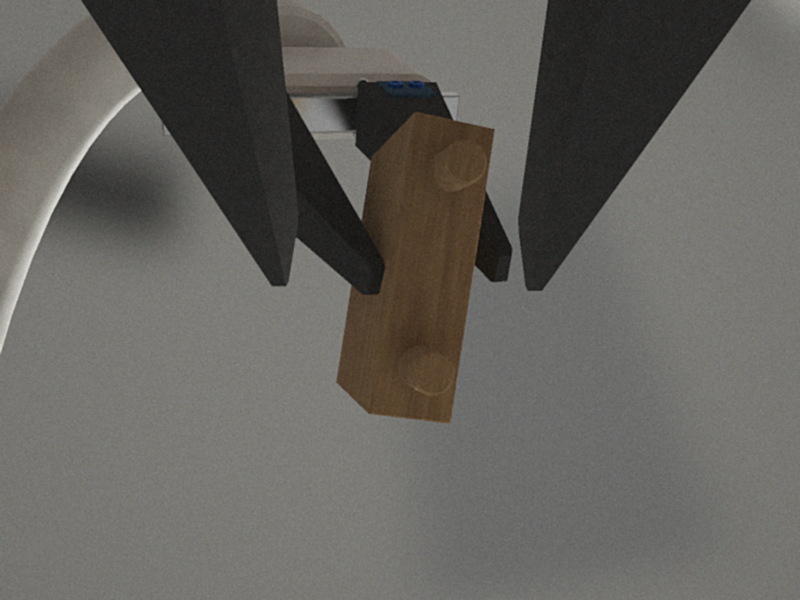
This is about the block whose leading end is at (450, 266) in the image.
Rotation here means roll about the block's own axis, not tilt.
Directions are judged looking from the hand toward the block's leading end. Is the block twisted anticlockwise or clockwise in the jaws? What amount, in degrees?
14 degrees anticlockwise

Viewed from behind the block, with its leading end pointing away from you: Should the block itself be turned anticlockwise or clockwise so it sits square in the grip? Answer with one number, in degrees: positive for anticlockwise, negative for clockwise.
-14

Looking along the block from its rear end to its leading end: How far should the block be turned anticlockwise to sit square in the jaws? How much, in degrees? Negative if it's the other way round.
-14
